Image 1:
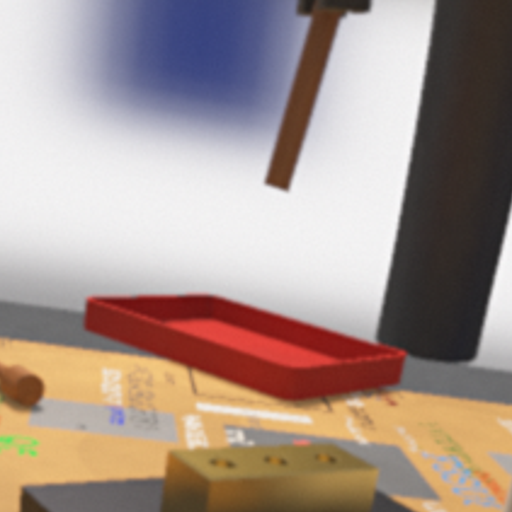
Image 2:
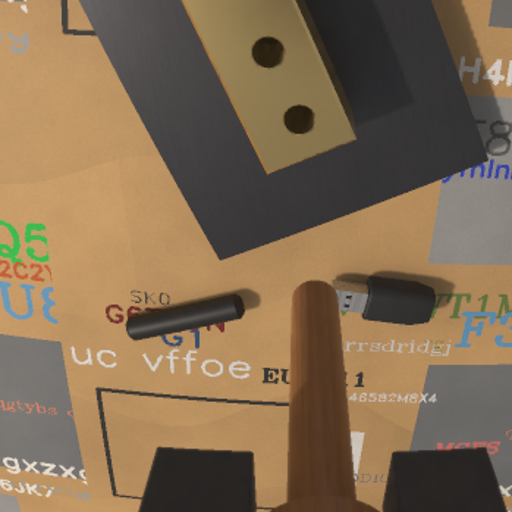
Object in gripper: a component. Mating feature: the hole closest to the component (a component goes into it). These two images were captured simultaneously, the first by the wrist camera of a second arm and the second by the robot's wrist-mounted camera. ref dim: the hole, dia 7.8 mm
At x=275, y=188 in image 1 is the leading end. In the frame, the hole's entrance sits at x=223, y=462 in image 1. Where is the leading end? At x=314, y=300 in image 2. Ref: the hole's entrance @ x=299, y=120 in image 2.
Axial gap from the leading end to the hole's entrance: 76.8 mm
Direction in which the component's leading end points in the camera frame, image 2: [0.00, -0.24, 0.97]
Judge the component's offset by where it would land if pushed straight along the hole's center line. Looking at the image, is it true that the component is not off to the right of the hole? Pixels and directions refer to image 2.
No
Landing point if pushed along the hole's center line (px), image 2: x=310, y=111
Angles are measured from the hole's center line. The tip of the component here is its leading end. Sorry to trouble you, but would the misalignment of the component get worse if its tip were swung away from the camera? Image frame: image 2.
Yes
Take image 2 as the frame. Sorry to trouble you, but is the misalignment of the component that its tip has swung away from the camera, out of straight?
Yes
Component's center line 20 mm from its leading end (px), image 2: x=317, y=372
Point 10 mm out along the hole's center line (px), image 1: x=228, y=430
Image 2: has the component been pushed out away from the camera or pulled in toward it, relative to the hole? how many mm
pulled in toward the camera, 2.4 mm
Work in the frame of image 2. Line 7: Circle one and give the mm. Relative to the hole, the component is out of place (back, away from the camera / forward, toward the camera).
Forward, toward the camera, 2.4 mm
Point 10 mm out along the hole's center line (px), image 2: x=299, y=137
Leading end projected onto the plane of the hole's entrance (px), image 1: x=232, y=466
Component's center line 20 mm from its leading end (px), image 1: x=299, y=108
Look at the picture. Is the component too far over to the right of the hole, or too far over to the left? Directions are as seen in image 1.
right
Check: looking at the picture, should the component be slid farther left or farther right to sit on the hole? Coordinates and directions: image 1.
Farther left
